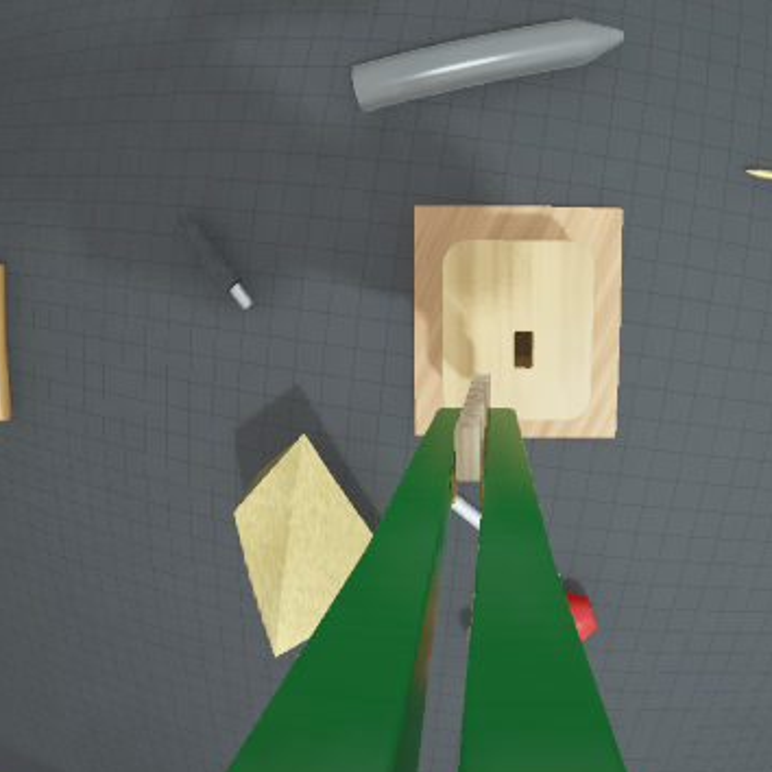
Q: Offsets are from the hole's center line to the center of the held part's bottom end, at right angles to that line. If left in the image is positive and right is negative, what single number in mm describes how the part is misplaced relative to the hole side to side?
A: +12.5 mm
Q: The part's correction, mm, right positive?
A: 12.5 mm
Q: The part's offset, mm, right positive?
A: -12.5 mm
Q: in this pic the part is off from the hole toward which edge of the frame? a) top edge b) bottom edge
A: b
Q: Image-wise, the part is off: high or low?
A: Low
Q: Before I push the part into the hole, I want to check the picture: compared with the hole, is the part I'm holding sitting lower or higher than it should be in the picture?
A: lower
